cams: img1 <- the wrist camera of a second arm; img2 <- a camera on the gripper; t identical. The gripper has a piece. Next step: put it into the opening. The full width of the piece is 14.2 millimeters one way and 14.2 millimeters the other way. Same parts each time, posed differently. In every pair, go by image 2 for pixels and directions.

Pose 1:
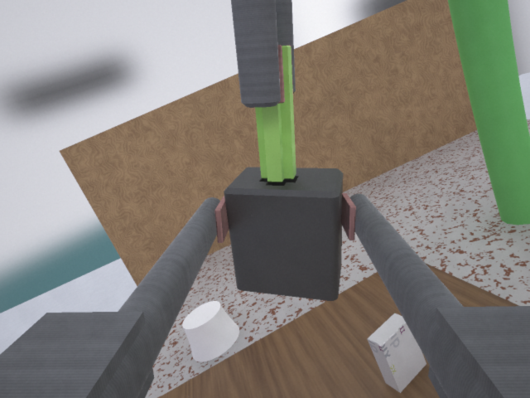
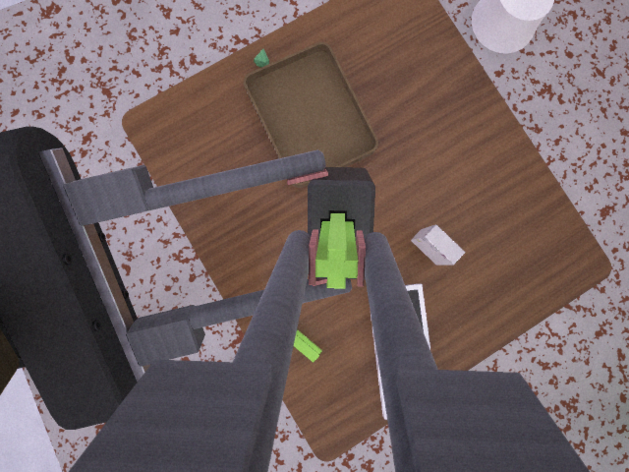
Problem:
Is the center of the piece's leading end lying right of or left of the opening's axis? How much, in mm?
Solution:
0.0 mm
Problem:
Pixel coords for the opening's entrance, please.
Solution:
(337, 227)
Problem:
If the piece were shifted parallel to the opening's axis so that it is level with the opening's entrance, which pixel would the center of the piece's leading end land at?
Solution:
(337, 227)
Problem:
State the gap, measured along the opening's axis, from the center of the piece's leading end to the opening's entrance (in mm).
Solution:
0.9 mm

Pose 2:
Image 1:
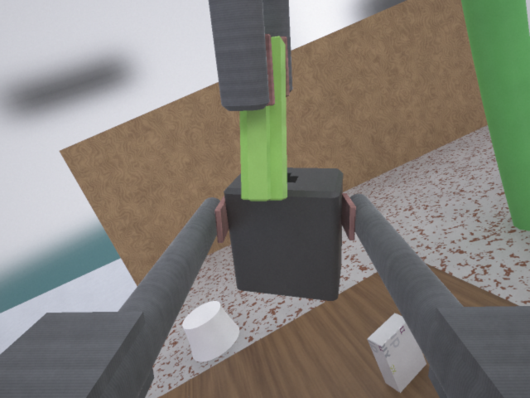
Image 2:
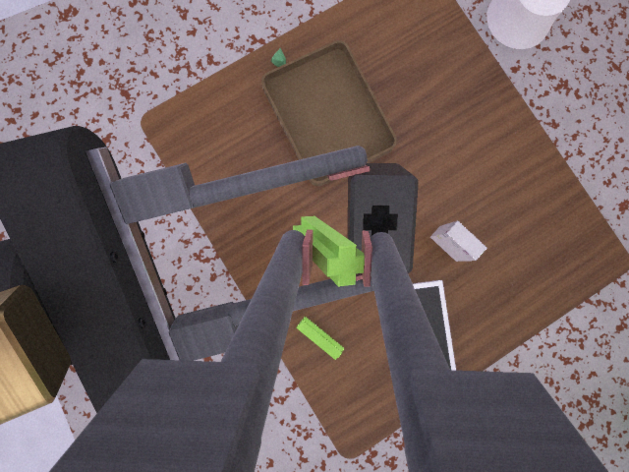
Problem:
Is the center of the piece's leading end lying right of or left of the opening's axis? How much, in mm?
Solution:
left, 33.7 mm
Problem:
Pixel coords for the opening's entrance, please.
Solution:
(380, 222)
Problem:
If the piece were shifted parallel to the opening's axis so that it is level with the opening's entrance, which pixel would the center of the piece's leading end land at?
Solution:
(308, 228)
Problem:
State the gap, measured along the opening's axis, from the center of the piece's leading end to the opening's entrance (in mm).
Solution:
5.3 mm

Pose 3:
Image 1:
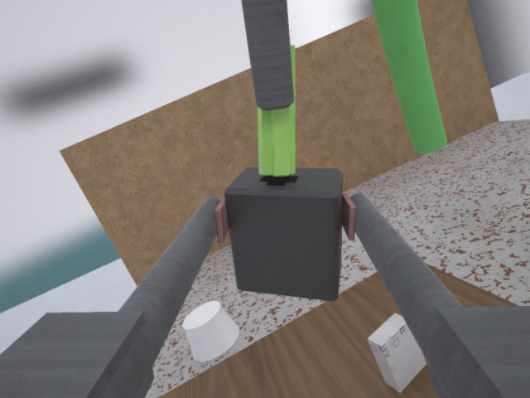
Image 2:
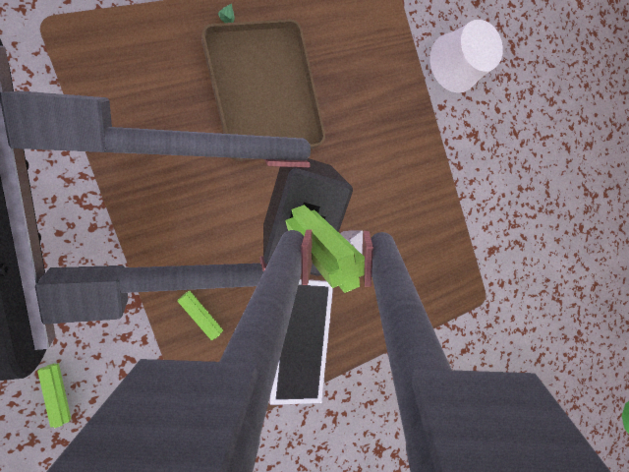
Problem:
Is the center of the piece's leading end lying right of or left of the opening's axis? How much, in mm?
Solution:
left, 2.6 mm
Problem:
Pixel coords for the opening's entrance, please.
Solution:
(306, 220)
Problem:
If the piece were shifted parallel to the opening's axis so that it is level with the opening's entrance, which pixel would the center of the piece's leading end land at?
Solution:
(300, 218)
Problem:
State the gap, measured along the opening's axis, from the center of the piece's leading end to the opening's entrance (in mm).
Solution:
3.0 mm

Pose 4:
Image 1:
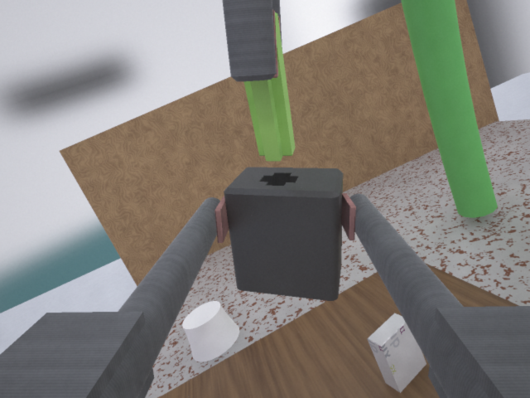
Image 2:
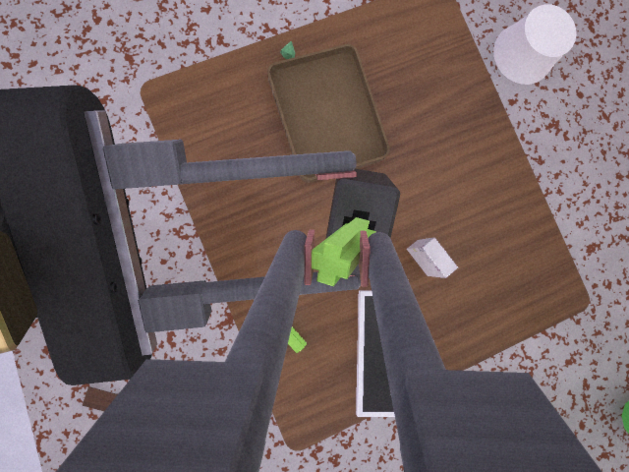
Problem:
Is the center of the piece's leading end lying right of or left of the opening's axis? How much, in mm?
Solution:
left, 0.1 mm
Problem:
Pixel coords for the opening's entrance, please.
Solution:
(358, 226)
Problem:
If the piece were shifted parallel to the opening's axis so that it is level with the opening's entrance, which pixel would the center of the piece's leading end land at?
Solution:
(358, 226)
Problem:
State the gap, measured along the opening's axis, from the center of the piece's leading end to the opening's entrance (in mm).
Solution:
11.7 mm
